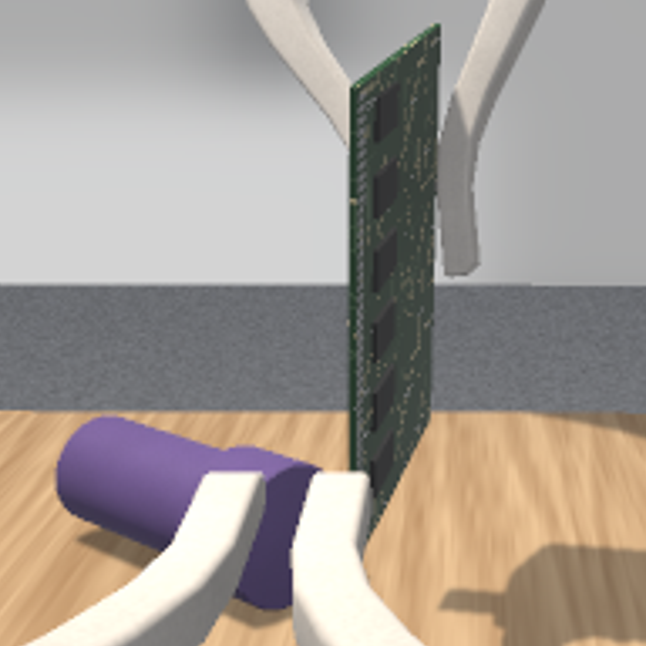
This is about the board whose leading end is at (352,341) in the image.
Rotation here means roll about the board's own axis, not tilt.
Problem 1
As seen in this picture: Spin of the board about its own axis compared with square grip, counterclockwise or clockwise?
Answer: Clockwise
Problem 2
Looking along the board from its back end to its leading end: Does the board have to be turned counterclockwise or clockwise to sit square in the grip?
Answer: Clockwise
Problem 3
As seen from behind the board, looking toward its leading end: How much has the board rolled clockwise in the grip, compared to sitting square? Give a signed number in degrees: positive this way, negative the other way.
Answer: -13.5
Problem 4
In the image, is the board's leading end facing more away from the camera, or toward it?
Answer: Toward
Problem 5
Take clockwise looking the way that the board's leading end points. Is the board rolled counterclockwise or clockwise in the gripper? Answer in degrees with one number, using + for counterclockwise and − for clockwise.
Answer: 13.5
